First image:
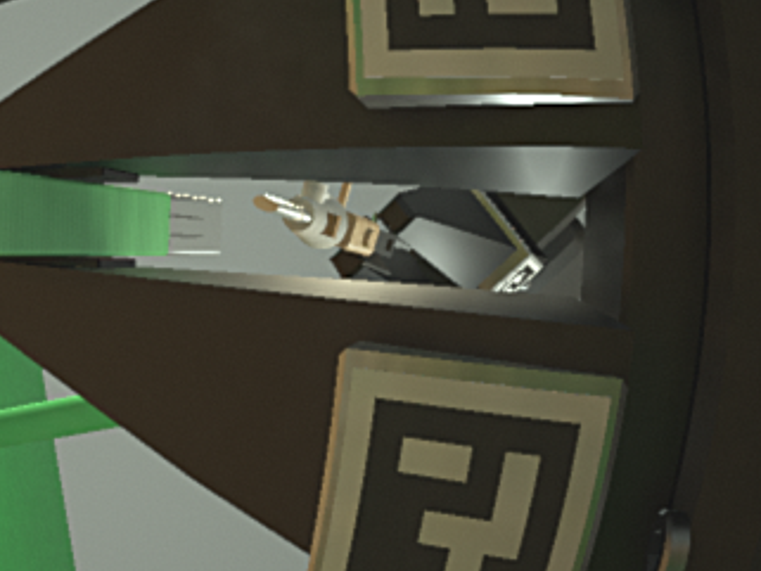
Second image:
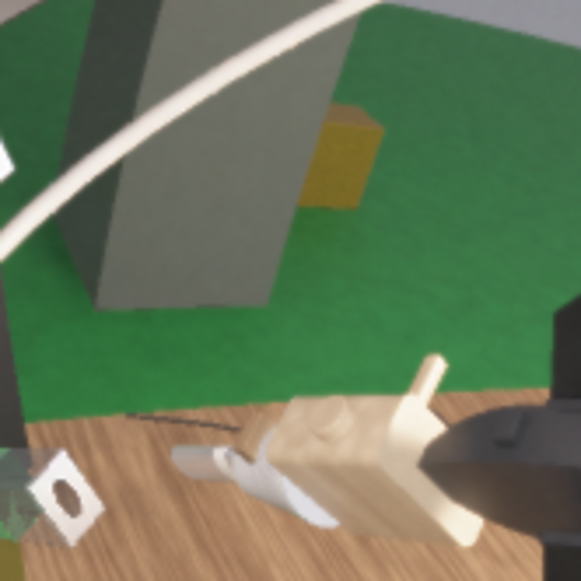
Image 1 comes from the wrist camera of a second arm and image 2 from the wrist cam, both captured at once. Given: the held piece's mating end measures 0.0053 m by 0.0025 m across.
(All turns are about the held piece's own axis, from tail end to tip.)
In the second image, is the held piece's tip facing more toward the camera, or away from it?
away
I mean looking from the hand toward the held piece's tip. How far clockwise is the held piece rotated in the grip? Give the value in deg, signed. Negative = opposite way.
31
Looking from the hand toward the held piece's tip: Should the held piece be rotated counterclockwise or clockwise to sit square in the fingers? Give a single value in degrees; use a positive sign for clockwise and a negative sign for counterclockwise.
-31
